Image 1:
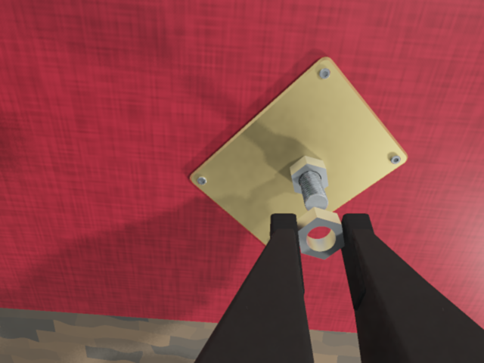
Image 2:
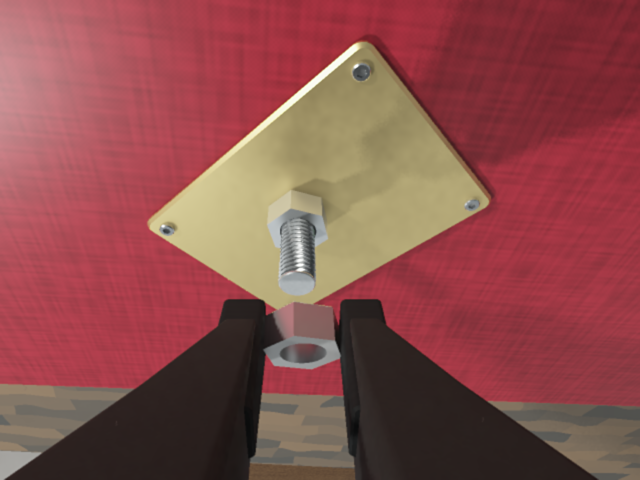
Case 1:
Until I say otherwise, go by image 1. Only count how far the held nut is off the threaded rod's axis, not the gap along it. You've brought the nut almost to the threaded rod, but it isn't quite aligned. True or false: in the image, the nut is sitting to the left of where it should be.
True
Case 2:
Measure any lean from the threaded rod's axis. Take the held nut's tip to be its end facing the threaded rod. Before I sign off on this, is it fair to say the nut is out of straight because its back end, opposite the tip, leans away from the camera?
No
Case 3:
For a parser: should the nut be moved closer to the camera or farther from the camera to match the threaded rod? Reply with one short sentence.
It should be moved closer to the camera.
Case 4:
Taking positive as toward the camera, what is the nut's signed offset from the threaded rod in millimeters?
-1.6 mm
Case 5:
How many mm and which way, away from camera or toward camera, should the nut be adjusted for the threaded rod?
1.6 mm toward the camera.
